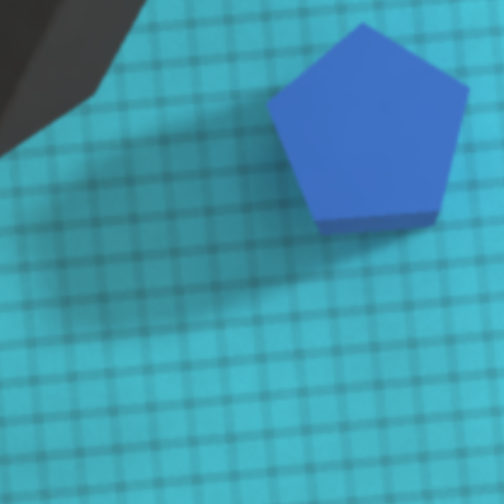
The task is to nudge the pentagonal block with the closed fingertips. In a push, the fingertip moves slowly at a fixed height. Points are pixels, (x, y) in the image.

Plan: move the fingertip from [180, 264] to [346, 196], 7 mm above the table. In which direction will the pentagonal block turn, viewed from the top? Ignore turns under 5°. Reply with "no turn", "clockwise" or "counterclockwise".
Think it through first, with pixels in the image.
In the image, it goes mostly right.
The center of mass is at [371, 142]. Projected to the push's height, it's at [371, 149].
The push's line passes below the center of mass.
Pushing right, below the center of mass, turns it counterclockwise.
Answer: counterclockwise
